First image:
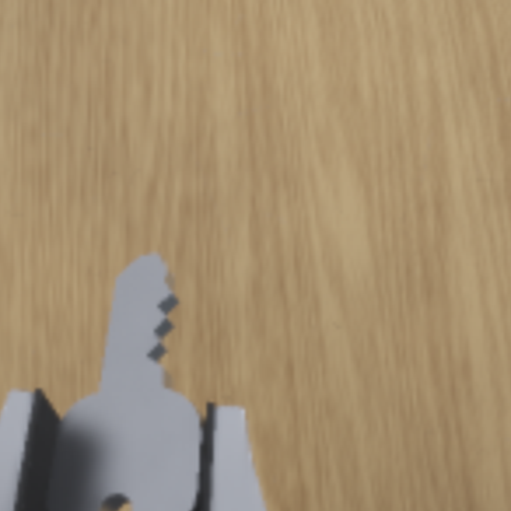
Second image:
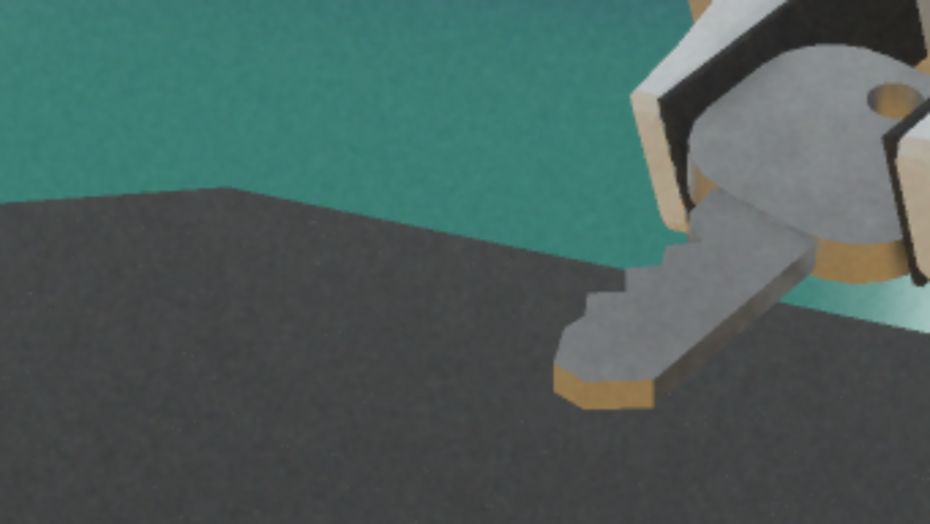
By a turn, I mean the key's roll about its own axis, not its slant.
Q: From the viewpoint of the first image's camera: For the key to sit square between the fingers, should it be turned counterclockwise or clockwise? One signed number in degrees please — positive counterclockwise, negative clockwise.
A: -19
